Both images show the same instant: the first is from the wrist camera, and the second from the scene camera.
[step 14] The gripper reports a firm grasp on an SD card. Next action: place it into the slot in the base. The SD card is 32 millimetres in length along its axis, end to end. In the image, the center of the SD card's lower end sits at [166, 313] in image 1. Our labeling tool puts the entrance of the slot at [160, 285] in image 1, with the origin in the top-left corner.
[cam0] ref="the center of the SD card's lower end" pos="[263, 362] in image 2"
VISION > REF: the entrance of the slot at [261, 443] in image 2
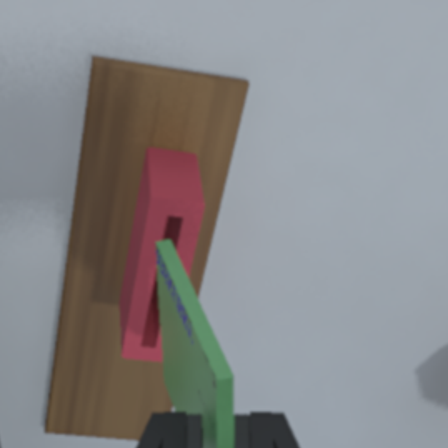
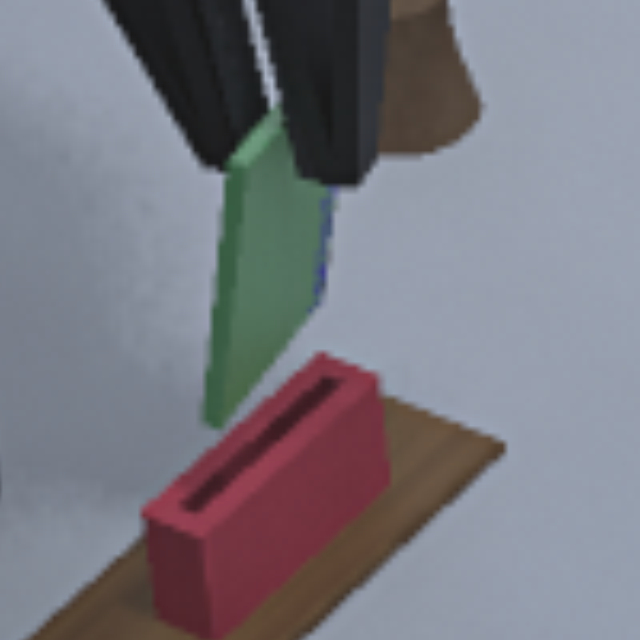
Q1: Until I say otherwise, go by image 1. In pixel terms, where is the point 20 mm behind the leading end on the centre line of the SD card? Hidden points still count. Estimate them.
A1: [201, 396]

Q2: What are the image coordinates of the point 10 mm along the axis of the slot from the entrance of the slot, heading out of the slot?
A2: [164, 326]

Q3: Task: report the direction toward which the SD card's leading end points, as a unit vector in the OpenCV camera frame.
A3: [-0.26, -0.65, 0.72]

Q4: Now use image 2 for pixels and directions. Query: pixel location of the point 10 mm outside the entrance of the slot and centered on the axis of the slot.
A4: [251, 363]

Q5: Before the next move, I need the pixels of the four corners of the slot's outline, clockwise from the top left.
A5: [177, 506], [325, 374], [344, 382], [196, 514]

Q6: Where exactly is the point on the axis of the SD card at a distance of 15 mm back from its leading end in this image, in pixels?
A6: [276, 241]

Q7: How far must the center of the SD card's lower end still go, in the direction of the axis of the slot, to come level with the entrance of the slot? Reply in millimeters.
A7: 9 mm

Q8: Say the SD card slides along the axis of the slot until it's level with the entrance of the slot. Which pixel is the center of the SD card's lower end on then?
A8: [272, 434]

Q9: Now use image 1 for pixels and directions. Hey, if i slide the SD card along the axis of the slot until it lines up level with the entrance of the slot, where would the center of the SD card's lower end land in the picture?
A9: [162, 276]

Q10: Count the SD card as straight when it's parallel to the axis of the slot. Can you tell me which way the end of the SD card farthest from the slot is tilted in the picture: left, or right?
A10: Right

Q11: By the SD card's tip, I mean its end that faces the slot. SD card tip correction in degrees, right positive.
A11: 10.1

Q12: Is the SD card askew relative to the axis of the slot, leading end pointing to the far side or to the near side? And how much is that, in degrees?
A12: 3.3 degrees to the far side

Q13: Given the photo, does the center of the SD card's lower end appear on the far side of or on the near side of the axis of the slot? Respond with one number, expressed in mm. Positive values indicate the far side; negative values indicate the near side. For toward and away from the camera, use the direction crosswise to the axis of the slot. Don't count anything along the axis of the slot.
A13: -2

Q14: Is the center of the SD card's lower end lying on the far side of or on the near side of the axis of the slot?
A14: near side

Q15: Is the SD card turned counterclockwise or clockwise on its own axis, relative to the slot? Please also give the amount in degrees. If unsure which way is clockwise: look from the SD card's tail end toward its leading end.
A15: 12.0 degrees counterclockwise

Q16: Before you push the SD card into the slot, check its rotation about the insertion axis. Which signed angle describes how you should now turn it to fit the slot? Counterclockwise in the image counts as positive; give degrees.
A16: -12.0°

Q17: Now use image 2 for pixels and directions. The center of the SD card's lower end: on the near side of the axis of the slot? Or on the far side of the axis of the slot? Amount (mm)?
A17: 1 mm to the far side
